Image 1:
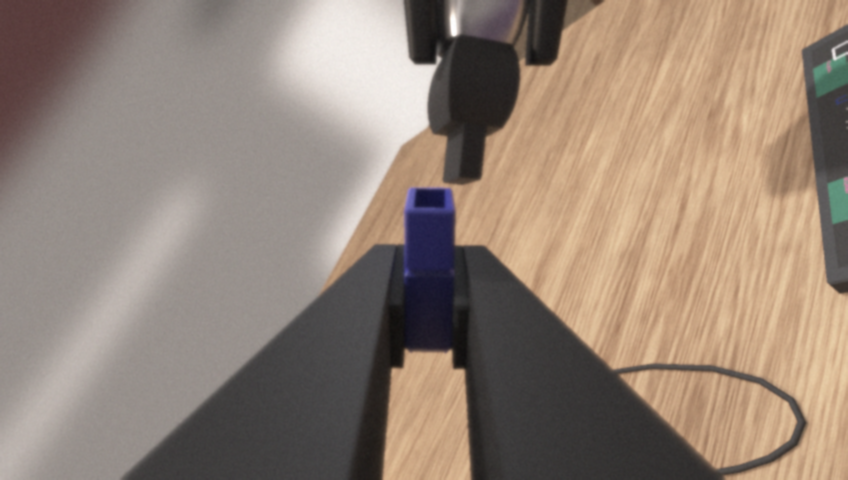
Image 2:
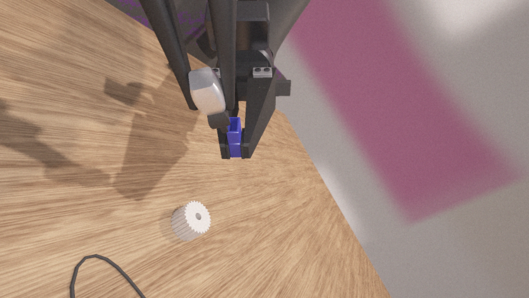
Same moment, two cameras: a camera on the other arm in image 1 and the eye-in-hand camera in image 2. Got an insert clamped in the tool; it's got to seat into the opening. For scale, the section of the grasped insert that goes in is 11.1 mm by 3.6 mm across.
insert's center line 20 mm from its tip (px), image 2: [214, 106]
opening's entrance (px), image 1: [430, 197]
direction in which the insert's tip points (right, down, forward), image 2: [0.08, 0.41, 0.91]

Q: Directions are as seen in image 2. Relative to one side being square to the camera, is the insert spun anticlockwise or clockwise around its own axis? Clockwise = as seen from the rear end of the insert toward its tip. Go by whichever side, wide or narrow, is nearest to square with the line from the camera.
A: clockwise
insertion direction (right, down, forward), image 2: [0.00, 0.68, 0.73]
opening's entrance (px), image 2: [233, 124]
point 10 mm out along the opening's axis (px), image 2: [231, 111]

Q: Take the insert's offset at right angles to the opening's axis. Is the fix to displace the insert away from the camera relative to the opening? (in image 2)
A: Yes
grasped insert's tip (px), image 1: [460, 181]

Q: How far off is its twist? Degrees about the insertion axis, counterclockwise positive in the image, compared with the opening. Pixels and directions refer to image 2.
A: +11.0

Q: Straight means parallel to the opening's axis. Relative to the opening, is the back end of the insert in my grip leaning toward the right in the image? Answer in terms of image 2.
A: No

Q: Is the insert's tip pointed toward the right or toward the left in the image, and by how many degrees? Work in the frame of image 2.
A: Toward the right, 8.6°

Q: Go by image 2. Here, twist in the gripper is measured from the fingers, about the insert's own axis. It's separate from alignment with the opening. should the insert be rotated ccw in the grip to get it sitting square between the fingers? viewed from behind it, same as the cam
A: no

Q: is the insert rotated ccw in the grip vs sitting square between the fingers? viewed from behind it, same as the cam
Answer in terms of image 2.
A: yes

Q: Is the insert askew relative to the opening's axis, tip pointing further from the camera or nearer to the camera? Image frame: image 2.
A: further

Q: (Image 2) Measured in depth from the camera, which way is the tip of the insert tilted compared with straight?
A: Away from the camera
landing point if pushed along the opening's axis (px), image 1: [460, 193]
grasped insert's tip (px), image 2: [224, 125]

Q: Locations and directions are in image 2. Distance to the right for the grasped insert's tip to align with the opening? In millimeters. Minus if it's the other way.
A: 5

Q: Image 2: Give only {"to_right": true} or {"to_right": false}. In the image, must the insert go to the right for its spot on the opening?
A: {"to_right": true}
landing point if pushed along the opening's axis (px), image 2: [224, 127]
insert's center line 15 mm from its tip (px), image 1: [470, 89]
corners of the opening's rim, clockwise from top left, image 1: [415, 188], [445, 188], [447, 208], [413, 207]
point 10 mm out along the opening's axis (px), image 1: [431, 133]

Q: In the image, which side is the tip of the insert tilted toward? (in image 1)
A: Left
